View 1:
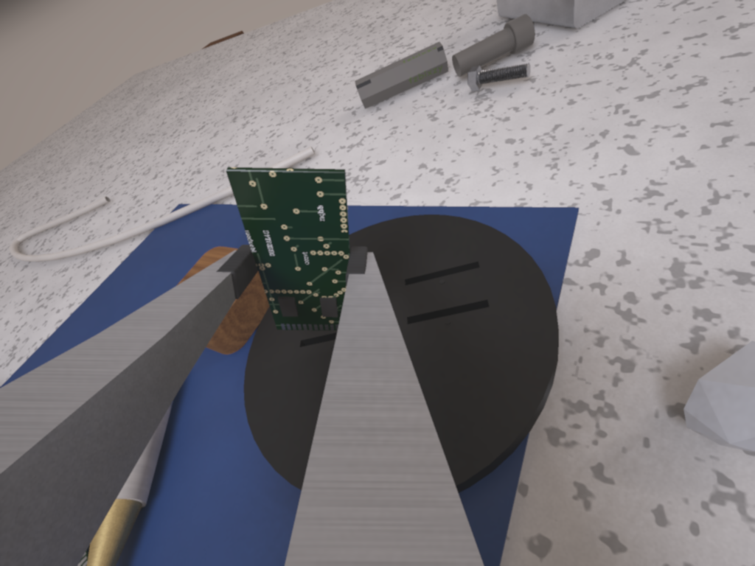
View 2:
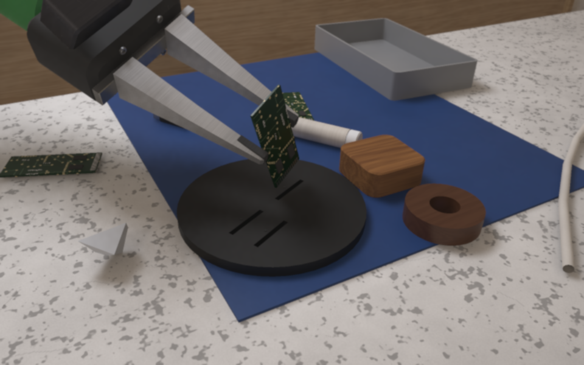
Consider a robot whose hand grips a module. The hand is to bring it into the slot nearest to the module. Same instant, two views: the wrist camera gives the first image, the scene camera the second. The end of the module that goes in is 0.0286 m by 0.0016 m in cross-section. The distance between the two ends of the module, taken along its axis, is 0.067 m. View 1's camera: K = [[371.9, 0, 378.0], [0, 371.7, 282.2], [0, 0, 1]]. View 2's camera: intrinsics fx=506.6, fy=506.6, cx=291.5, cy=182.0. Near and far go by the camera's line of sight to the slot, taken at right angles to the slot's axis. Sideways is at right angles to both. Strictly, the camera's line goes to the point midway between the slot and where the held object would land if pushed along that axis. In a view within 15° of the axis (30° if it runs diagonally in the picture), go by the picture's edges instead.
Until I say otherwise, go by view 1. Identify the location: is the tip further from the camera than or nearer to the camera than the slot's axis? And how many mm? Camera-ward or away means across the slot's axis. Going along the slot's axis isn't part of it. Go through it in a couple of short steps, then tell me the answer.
View 1: tip at [315, 328], slot at [333, 336]
View 2: tip at [287, 172], slot at [289, 189]
Let g be the gap along the axis, d the offset away from view 1's camera, and s the offset to the right in view 1
s ≈ -3.0 mm
In view 1 it looks 6.5 mm out along the axis: 0.68 g + 0.74 d + 0.01 s = 6.5
In view 2 it looks -1.9 mm across the axis (right is positive): 1.0 d + 0.06 s = -1.9
Solving: g = 11.5 mm, d = -1.7 mm
Answer: 1.7 mm nearer

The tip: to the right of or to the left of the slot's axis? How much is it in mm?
3.0 mm left
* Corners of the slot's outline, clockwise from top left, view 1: [300, 340], [368, 325], [368, 332], [299, 347]
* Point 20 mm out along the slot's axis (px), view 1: [308, 308]
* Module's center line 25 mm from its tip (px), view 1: [307, 284]
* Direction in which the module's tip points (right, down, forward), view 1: [-0.02, 0.67, 0.74]
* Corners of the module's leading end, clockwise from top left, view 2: [297, 158], [299, 158], [276, 188], [274, 187]
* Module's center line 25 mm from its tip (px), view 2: [279, 148]
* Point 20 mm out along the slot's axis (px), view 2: [290, 164]
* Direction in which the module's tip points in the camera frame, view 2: [0.18, 0.62, 0.76]
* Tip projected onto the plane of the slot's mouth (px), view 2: [287, 187]
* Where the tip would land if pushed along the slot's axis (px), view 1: [329, 344]
